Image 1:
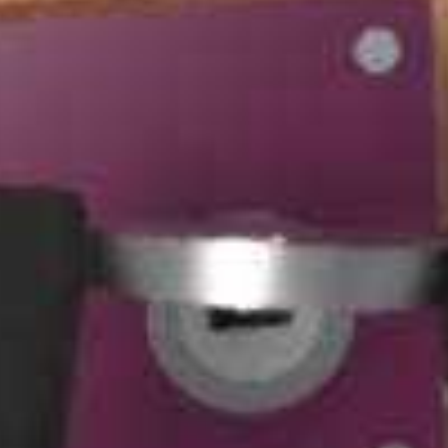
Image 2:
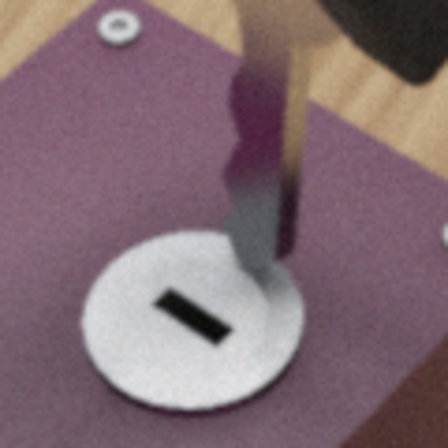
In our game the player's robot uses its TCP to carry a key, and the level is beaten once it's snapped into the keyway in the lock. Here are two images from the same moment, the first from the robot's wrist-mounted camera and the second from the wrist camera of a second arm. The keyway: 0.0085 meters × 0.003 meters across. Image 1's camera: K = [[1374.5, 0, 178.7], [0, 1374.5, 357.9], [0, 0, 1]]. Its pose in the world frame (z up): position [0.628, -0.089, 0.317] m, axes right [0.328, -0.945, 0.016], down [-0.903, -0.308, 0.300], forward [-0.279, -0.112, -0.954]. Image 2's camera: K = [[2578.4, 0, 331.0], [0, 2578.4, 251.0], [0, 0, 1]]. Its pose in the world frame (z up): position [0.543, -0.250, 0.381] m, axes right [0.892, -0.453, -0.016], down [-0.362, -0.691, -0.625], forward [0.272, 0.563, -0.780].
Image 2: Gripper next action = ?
Tilt the key's back end 5.7° left and 7.2° to the near side, pivoting on its tip. Roll it 7.6° counterclockwise, as seen from its back end. Shift the key 6 mm left and 6 mm to the near side. Then push it straight in.
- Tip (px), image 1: [245, 227]
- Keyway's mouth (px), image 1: [250, 314]
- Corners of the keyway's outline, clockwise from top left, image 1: [207, 303], [292, 296], [294, 324], [209, 332]
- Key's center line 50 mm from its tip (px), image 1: [272, 270]
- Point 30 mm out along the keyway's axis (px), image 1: [275, 416]
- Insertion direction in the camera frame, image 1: [-0.02, -0.30, 0.95]
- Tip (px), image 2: [253, 257]
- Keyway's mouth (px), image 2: [193, 317]
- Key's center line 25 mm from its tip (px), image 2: [268, 58]
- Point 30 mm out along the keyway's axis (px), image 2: [173, 107]
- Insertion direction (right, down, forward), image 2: [0.02, 0.63, 0.78]
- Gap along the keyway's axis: 0 mm
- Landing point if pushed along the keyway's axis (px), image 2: [254, 260]
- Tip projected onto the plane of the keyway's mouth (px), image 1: [245, 226]
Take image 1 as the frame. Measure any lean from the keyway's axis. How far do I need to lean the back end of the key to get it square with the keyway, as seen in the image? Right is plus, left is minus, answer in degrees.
1.7°
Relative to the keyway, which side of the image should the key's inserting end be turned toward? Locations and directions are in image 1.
Left
